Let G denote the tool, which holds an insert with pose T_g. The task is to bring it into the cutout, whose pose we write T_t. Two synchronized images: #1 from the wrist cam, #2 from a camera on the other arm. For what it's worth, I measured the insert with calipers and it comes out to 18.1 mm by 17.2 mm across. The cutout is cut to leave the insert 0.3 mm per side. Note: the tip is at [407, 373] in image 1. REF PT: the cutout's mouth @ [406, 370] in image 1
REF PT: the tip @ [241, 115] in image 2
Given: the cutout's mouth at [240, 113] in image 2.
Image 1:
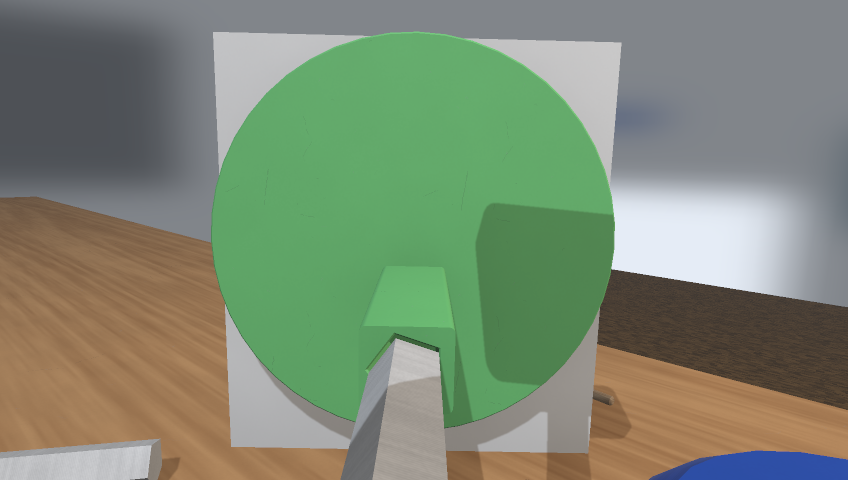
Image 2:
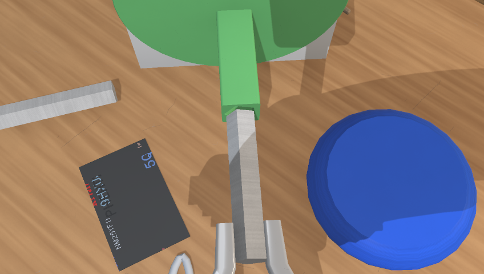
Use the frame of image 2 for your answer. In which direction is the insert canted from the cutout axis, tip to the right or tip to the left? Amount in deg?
0°
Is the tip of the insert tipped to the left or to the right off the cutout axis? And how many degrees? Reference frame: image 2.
0°
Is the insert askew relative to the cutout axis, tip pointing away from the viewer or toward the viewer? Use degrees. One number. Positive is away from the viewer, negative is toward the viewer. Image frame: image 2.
0
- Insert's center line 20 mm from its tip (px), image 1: [403, 413]
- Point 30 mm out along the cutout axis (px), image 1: [400, 434]
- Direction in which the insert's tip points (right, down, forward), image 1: [-0.01, -0.17, 0.99]
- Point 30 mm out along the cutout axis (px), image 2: [243, 157]
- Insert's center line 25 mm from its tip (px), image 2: [244, 152]
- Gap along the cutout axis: 1.8 mm
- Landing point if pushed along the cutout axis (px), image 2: [241, 113]
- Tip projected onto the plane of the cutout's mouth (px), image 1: [407, 370]
